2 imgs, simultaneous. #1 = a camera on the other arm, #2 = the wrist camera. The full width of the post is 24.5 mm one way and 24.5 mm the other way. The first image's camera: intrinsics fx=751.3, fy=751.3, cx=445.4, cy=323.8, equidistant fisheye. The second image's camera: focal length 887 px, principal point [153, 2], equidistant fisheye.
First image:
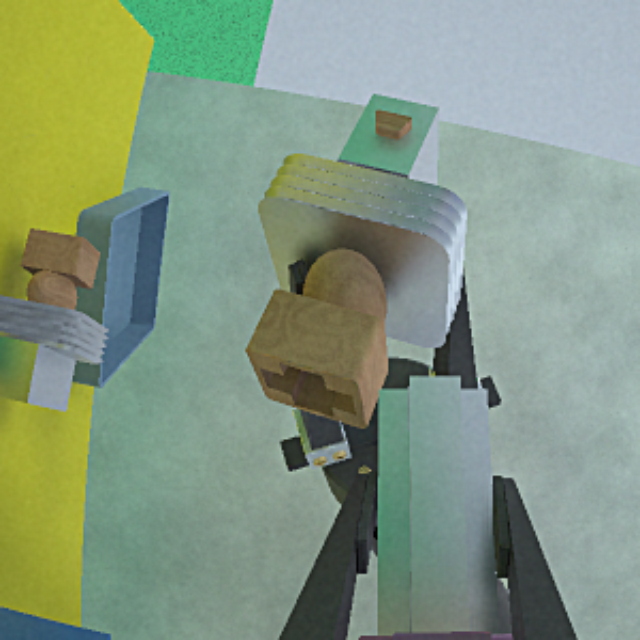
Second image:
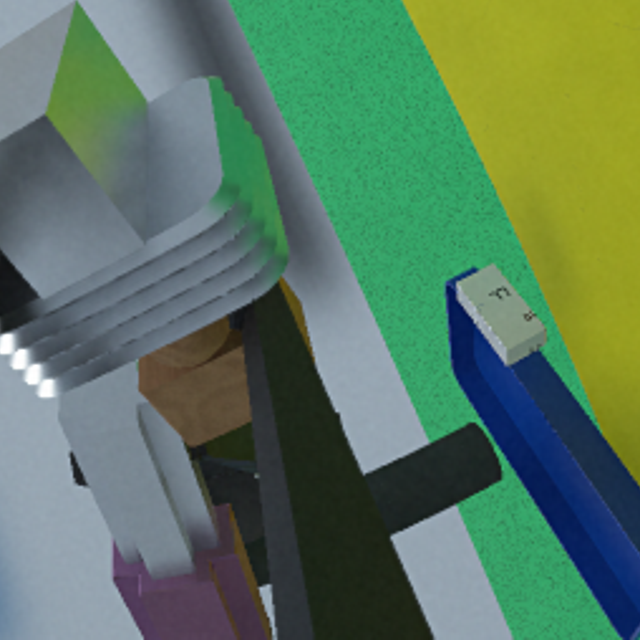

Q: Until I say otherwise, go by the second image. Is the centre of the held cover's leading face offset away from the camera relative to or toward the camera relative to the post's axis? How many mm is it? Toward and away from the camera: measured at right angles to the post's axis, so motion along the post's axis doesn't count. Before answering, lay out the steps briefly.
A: The second image: leading end at [247, 372], post at [112, 392]
The first image: leading end at [308, 391], post at [432, 399]
Let g be the gap along the axis, d the offset away from the second image's camera, and s the offset to the right in the second image
s ≈ 28.6 mm
In the second image it looks -6.2 mm out along the axis: 0.77 g + 0.64 d - 0.06 s = -6.2
In the first image it looks 2.3 mm out along the axis: 0.91 g + 0.4 d + 0.08 s = 2.3
Solving: g = 6.6 mm, d = -14.9 mm
Answer: Toward, 14.9 mm
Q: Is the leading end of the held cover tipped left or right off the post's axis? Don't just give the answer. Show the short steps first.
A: Leading end at [247, 372]
50 mm back along its center line: [109, 196]
If it were straight, that would be at [191, 165]
The difference has a component of 87.0 px left
At about 5.6 px/mm, that's 87.0 / 5.6 = 15.5 mm
Its tail end leans asin(15.5 / 50) = 18° that way, so its leading end points right
Answer: Right
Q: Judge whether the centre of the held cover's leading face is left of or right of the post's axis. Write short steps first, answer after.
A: Leading end at [247, 372], post at [112, 392]
Gap along the axis ≈ 6.5 mm
Pushed straight on, it lands at [253, 394]
Its miss has a component of 133.6 px right
Scale that way ≈ 4.68 px/mm
Offset = 133.6 / 4.68 = 28.5 mm
Answer: Right
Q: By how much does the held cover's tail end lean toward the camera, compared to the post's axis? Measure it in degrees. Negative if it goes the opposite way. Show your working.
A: If it were straight, the held cover would be seen about 49° from end-on
It's seen about 53° from end-on
Its tail end leans 53 - 49 = 4° away from the camera, so its leading end points toward the camera
Answer: -4
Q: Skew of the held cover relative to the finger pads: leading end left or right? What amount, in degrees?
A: Right, 37°
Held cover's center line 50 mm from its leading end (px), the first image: [375, 236]
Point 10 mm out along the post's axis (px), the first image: [431, 361]
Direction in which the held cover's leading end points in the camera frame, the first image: [-0.29, 0.83, -0.48]
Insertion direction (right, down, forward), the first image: [0.03, 0.87, -0.50]
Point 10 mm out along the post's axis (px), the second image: [99, 359]
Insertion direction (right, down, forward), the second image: [0.25, 0.92, 0.29]
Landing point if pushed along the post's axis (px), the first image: [306, 415]
